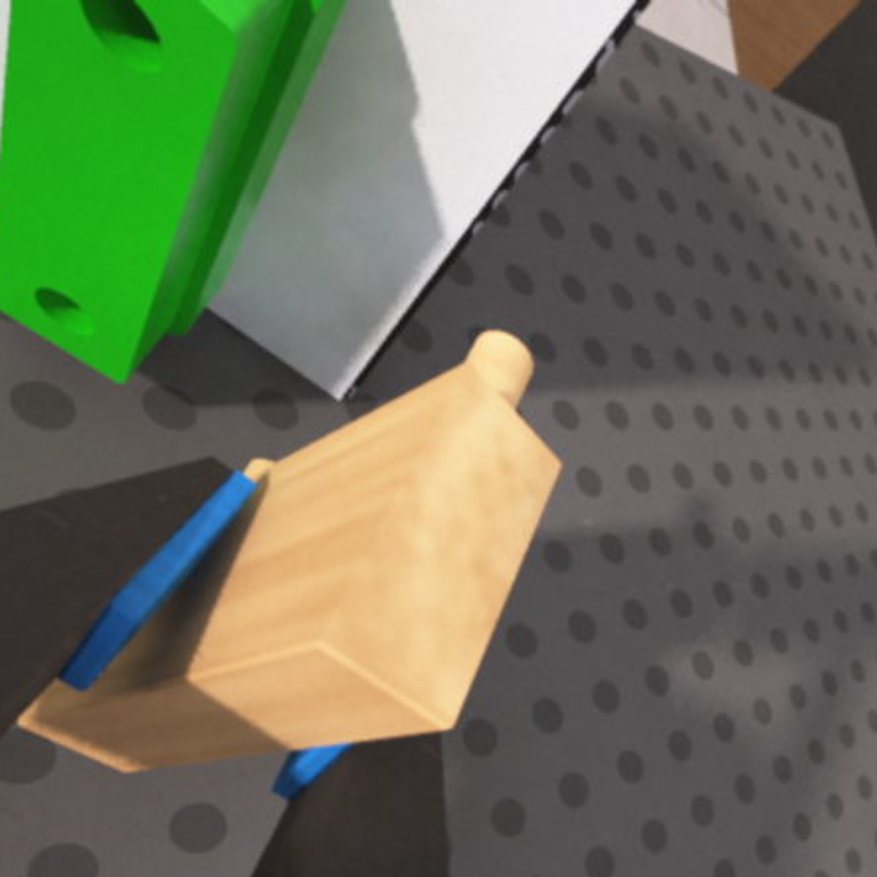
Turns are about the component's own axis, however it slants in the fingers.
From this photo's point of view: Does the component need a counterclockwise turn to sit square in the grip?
Yes

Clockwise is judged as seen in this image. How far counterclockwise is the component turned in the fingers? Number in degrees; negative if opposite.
-13

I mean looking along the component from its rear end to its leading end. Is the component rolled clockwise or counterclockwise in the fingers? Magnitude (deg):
Clockwise, 13 deg

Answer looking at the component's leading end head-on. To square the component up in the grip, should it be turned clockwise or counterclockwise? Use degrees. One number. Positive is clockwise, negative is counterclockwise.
13

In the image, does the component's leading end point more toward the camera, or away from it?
Away
